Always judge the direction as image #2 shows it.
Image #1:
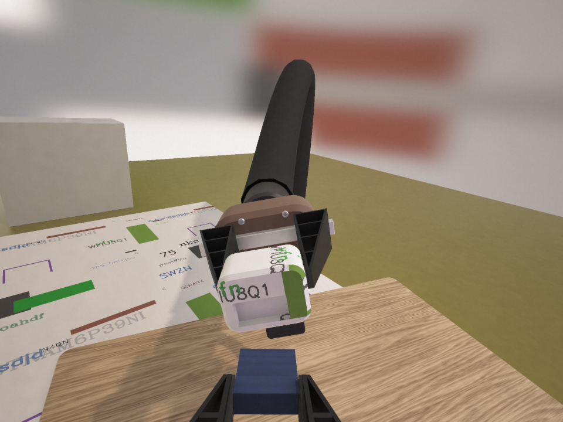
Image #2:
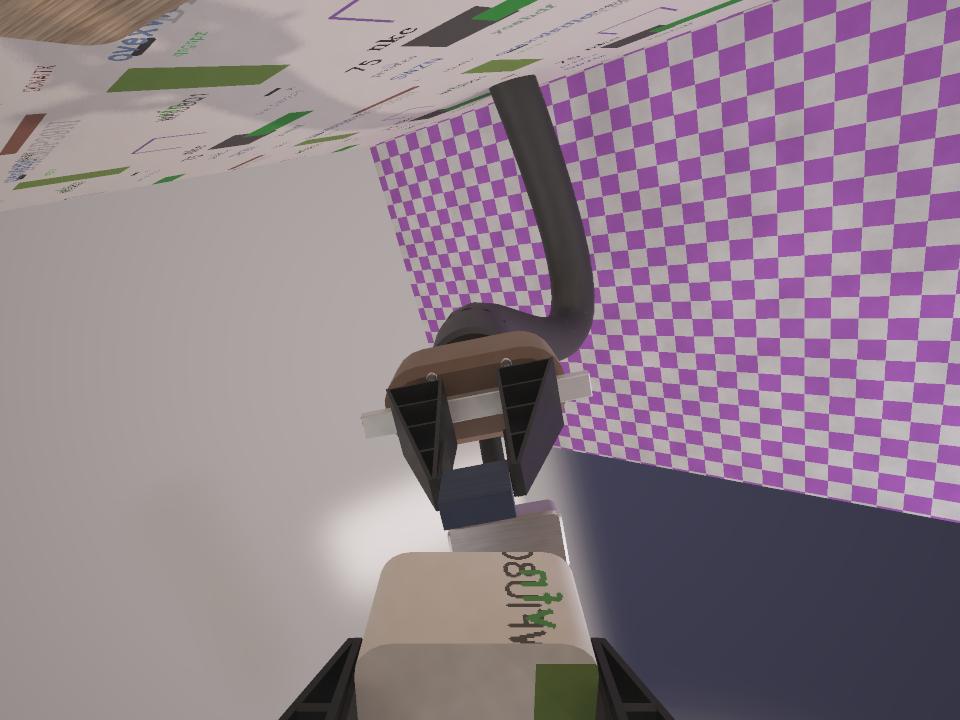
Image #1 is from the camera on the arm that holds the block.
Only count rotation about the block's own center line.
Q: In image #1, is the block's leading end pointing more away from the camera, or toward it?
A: away
